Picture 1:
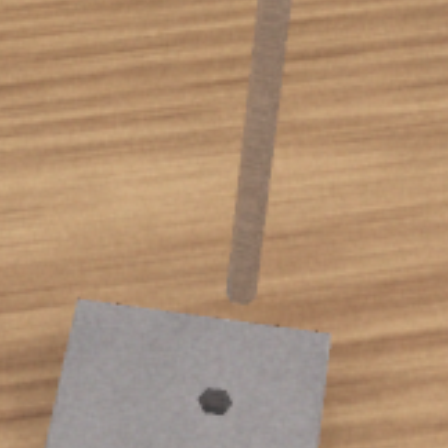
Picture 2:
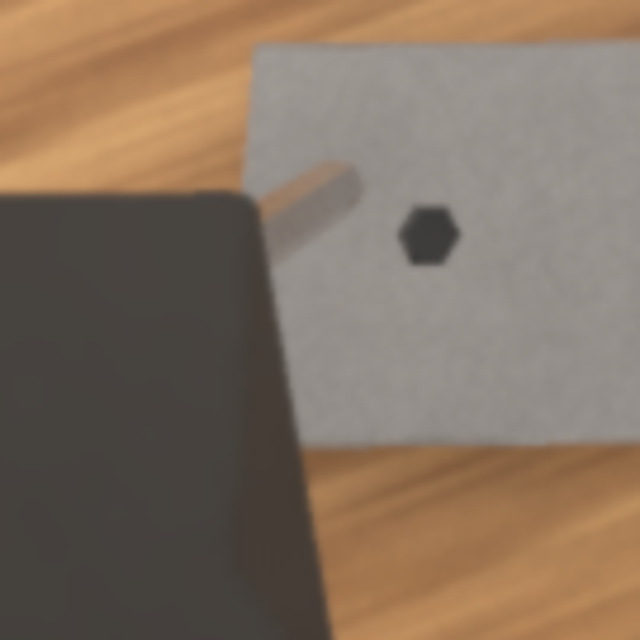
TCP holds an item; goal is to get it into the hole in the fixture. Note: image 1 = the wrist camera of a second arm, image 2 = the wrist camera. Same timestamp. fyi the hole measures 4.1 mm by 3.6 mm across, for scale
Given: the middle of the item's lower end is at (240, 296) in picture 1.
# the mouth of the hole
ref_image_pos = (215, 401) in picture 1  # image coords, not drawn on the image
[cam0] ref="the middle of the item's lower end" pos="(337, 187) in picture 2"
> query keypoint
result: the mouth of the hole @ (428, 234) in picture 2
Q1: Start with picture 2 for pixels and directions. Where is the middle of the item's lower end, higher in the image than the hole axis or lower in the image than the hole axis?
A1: higher
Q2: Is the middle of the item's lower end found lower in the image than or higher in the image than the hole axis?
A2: higher
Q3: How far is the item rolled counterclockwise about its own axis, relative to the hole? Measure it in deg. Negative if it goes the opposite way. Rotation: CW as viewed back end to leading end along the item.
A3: -8
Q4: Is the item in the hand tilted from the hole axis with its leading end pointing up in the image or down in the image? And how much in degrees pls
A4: up, 9°
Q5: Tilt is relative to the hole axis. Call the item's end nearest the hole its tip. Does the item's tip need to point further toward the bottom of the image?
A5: Yes
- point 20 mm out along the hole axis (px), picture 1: (226, 290)
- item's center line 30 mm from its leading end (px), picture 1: (267, 63)
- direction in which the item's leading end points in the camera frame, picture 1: [-0.02, 0.78, 0.62]
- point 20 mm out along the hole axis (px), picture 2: (371, 226)
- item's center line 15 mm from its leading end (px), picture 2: (274, 228)
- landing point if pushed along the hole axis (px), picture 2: (404, 202)
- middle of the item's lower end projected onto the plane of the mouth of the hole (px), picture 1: (227, 417)
